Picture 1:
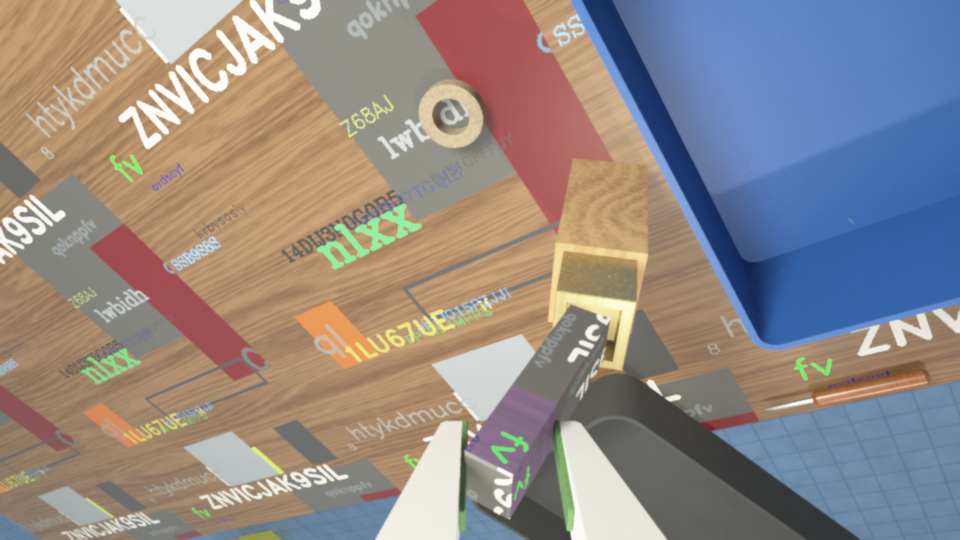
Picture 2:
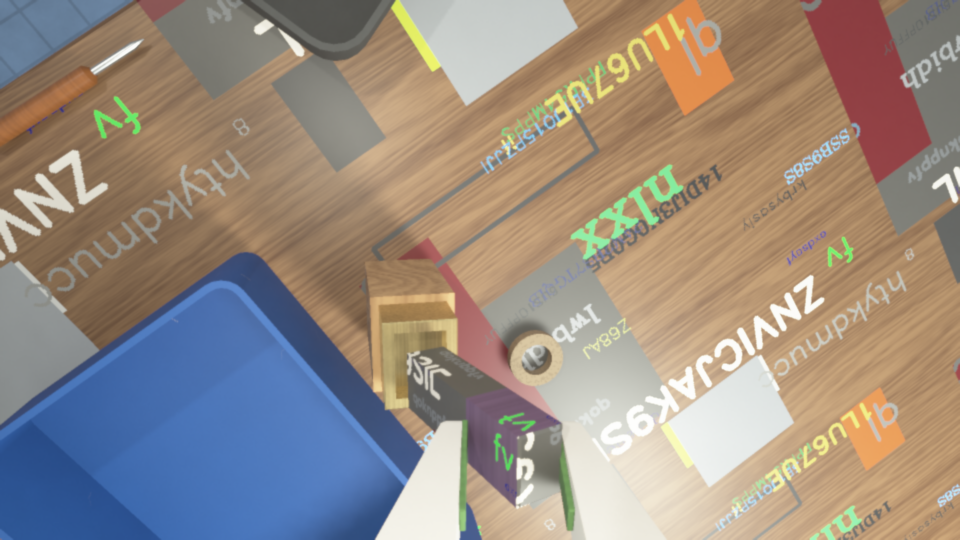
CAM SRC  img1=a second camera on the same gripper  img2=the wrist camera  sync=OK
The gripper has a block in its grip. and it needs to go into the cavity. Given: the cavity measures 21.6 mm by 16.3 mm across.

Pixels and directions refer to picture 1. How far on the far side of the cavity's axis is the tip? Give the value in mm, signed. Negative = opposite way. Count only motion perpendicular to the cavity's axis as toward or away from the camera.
-3
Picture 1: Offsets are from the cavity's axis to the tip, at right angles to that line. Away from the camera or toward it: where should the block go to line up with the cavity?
Away from it
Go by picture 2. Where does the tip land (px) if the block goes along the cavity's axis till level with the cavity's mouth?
x=424, y=372
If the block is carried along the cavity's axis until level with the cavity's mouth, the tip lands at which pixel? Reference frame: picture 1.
x=588, y=325
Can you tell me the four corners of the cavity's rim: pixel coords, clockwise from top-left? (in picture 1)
x=566, y=302, x=622, y=310, x=612, y=361, x=560, y=353
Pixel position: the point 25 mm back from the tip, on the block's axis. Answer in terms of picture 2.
x=464, y=407
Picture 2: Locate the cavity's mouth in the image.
x=421, y=364
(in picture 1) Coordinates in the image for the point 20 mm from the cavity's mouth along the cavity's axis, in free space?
x=585, y=381
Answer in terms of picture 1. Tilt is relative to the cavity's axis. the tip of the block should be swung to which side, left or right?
left
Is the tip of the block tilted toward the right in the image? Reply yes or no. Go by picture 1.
yes
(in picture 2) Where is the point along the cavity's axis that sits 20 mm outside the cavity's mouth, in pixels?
x=429, y=390
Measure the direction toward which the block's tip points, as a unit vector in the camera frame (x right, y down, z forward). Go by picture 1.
[0.51, -0.52, 0.68]
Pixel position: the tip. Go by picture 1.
x=587, y=332
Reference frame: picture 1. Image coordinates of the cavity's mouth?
x=590, y=332
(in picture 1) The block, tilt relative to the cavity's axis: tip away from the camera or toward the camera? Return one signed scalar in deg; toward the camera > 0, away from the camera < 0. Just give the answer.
-1
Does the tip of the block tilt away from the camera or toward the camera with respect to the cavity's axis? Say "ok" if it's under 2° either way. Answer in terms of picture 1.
ok
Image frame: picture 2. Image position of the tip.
x=425, y=376
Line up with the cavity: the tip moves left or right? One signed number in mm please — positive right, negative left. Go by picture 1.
1
